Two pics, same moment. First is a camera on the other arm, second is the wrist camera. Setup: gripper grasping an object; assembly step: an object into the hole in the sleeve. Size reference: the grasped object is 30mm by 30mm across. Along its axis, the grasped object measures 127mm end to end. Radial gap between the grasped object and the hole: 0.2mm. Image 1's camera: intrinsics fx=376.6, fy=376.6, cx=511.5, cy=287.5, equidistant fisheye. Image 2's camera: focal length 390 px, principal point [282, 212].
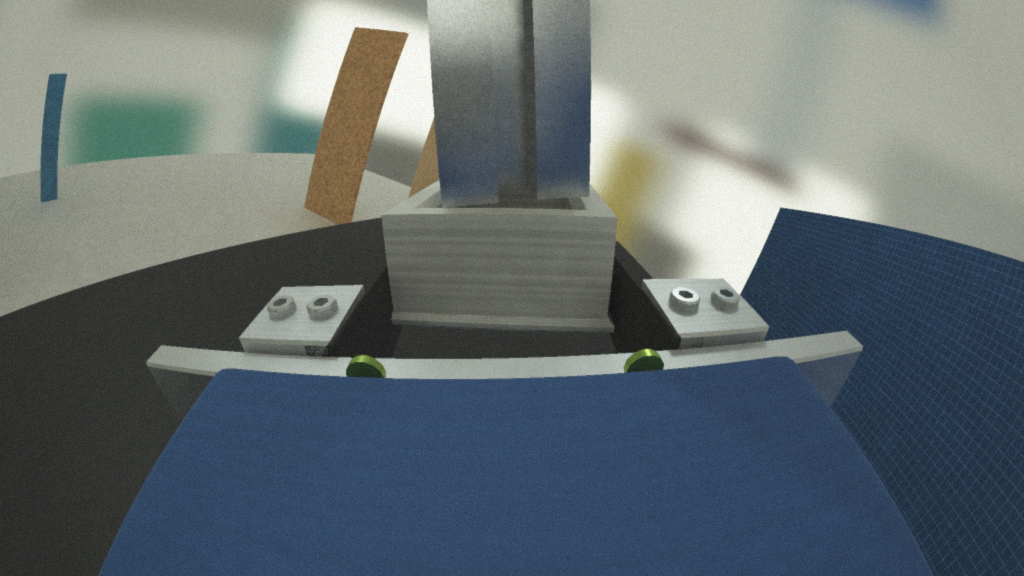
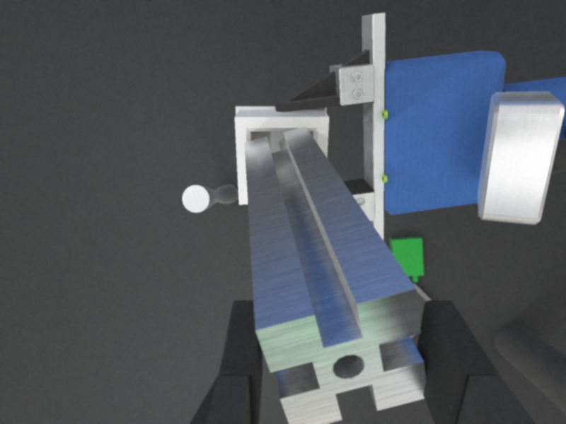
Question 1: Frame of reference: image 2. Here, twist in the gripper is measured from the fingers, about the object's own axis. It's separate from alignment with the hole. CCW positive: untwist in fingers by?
-14°
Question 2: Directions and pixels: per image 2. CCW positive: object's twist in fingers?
+14°
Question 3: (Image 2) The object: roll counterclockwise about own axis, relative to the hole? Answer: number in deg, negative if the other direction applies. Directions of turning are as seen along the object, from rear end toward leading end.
14
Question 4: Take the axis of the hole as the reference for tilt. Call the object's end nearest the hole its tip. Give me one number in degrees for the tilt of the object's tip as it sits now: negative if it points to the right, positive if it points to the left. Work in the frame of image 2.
+5°
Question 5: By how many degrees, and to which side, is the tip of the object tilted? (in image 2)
5° to the left
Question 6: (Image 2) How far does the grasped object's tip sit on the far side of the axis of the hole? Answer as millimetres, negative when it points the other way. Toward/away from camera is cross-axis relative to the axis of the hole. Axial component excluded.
0
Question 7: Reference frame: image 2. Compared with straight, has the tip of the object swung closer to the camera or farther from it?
closer
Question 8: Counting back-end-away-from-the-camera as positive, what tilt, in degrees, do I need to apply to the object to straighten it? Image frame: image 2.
-2 degrees
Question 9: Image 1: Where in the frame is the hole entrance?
[506, 192]
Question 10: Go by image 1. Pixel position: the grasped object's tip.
[506, 184]
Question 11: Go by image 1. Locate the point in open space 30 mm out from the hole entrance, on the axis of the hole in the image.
[505, 66]
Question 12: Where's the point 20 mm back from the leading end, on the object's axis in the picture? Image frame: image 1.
[503, 99]
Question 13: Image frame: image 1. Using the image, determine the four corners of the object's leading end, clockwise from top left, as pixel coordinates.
[443, 176], [551, 168], [589, 196], [442, 208]
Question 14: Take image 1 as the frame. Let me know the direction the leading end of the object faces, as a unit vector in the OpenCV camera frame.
[0.03, 0.87, 0.49]
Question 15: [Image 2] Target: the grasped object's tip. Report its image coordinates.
[282, 163]
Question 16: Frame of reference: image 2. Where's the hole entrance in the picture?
[282, 162]
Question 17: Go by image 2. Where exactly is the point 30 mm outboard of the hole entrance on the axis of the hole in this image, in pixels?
[283, 183]
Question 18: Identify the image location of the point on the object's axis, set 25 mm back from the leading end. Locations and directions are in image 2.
[288, 182]
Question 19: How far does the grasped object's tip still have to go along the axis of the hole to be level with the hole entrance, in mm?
2 mm
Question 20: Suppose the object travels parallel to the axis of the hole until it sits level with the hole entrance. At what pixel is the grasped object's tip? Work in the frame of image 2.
[282, 162]
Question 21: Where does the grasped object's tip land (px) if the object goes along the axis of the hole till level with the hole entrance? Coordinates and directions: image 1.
[506, 192]
